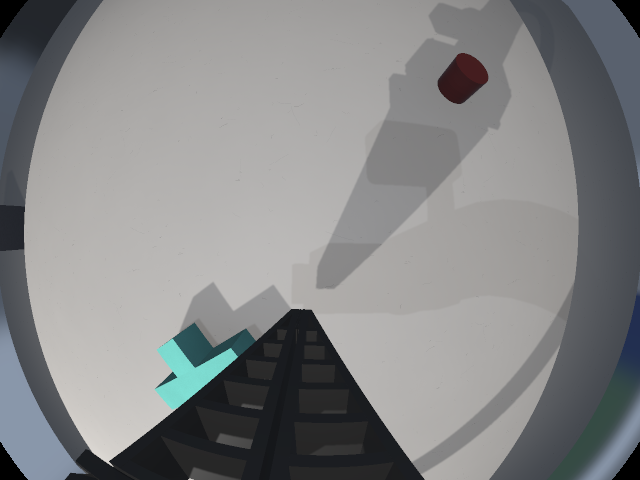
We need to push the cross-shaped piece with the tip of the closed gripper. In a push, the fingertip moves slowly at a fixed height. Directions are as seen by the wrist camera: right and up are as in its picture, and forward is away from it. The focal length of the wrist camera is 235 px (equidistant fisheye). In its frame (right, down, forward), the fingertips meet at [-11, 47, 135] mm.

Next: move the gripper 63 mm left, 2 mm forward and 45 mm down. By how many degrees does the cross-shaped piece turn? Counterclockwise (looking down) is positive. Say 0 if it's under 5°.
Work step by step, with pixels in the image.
The push goes from [301, 319] to [214, 371].
In the image, it goes mostly left.
The center of mass is at [205, 373]. Projected to the push's height, it's at [202, 376].
The push's line passes through the center of mass.
Pushing left, through the center of mass, slides it with almost no turn.
Answer: 0

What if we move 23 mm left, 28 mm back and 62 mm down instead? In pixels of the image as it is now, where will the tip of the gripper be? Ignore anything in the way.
[263, 425]

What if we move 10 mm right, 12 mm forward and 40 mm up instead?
[318, 251]

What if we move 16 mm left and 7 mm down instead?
[275, 329]
